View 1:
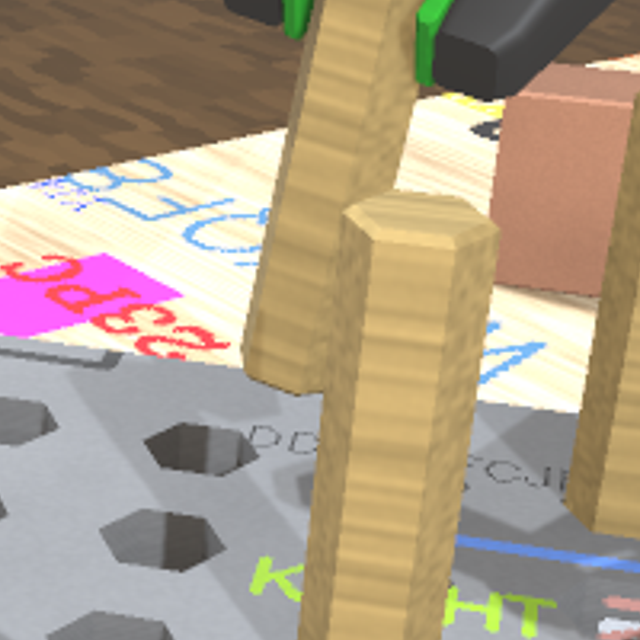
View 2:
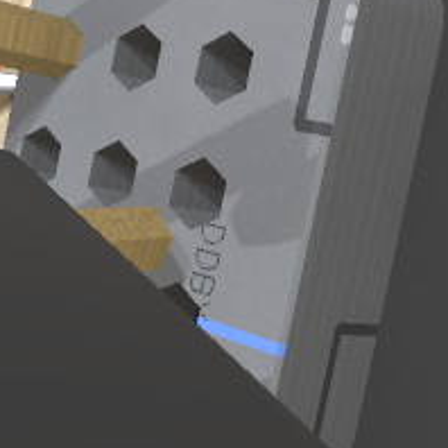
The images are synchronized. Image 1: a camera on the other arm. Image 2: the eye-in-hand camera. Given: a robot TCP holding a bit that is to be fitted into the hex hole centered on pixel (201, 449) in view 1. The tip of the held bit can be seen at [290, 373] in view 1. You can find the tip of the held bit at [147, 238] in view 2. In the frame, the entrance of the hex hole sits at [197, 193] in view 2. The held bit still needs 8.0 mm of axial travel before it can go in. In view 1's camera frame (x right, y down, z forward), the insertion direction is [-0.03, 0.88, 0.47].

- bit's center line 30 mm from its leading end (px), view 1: [373, 14]
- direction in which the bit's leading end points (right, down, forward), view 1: [-0.15, 0.86, 0.48]
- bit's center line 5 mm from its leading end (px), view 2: [121, 240]
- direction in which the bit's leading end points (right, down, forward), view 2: [0.79, 0.00, 0.61]
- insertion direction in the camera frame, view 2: [0.78, 0.12, 0.61]
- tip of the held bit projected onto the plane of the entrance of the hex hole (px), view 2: [186, 243]
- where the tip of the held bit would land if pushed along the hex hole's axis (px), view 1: [282, 460]
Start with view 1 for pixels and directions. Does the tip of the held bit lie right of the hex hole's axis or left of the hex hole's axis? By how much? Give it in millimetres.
right, 6.8 mm
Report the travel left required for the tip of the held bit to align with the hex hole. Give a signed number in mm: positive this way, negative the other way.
+6.8
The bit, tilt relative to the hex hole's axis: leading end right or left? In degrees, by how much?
left, 7°
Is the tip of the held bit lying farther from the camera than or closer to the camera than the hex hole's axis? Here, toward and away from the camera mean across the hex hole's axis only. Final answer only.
closer
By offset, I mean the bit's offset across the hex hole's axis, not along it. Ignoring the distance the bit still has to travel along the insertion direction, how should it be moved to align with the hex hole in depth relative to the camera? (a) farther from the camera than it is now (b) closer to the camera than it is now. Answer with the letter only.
a
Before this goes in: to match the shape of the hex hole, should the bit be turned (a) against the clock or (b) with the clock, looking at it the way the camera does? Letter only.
a
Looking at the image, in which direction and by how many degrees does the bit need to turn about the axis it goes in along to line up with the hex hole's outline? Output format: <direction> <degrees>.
counterclockwise 15
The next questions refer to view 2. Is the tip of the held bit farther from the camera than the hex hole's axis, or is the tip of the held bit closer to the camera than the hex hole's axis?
farther
